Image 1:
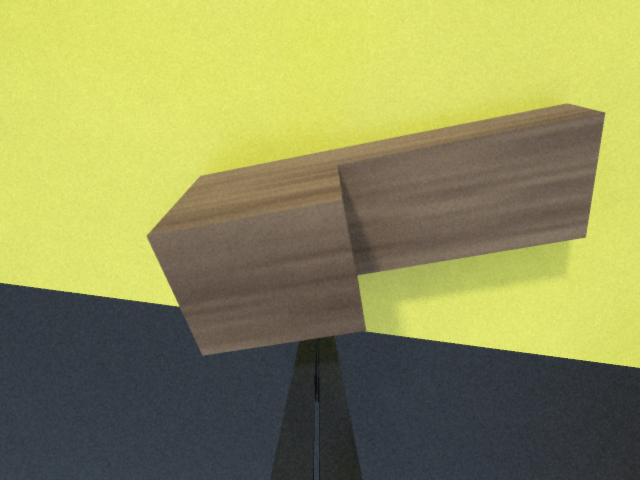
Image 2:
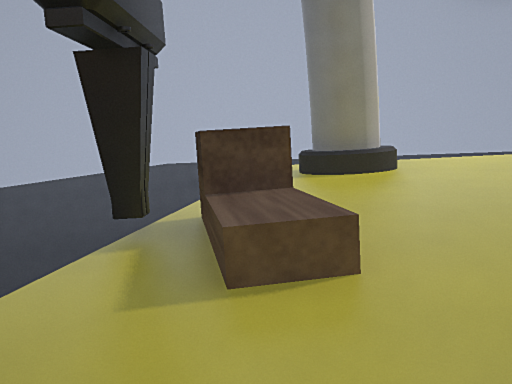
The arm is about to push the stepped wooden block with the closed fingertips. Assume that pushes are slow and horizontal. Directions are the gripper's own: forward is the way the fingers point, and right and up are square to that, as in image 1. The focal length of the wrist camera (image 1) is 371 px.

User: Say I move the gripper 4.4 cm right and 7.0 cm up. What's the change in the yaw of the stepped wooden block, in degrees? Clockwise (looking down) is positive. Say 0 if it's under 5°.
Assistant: -29
